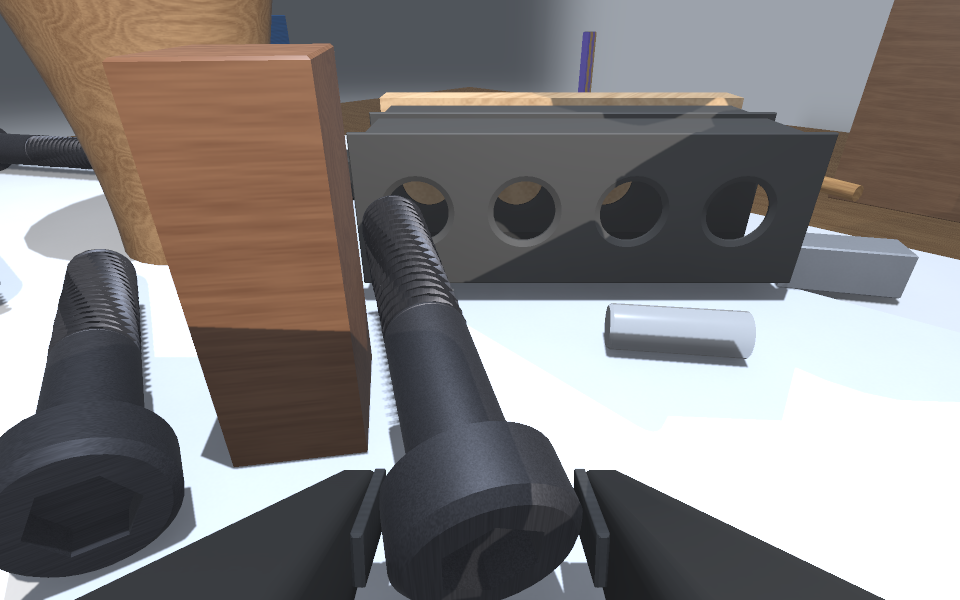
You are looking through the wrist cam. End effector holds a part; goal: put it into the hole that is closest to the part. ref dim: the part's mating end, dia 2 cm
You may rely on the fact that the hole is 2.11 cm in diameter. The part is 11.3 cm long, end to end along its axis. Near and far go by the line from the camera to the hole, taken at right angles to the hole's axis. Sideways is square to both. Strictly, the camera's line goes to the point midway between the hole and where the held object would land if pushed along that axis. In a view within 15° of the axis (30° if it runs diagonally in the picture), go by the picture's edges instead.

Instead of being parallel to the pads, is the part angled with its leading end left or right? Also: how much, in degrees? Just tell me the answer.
15 deg left
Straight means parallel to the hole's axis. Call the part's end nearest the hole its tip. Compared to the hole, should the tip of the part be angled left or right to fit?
Right.
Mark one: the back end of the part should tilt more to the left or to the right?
left
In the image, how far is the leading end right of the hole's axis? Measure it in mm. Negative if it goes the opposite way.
-7
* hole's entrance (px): (417, 212)
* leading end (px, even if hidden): (392, 222)
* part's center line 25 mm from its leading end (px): (404, 261)
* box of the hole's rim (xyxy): [386, 182, 448, 241]
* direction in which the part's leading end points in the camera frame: [-0.27, -0.57, 0.78]
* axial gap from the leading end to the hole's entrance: 10 mm
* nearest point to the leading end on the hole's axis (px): (414, 223)
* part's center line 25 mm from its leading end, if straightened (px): (379, 254)
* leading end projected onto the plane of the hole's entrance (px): (396, 212)
